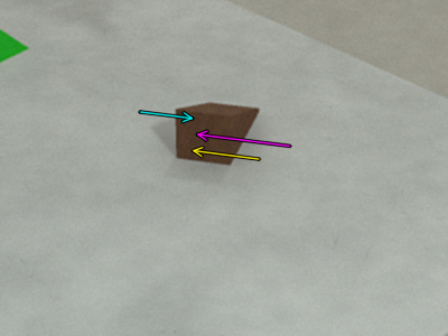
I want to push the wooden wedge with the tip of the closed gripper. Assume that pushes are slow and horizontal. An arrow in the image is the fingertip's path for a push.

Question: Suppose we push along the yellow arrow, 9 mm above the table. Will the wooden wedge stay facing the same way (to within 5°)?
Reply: No.

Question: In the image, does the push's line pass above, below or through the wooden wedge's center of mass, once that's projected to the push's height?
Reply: Below it

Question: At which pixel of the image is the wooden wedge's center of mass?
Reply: (214, 125)

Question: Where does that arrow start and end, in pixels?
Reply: From (258, 159) to (193, 150)
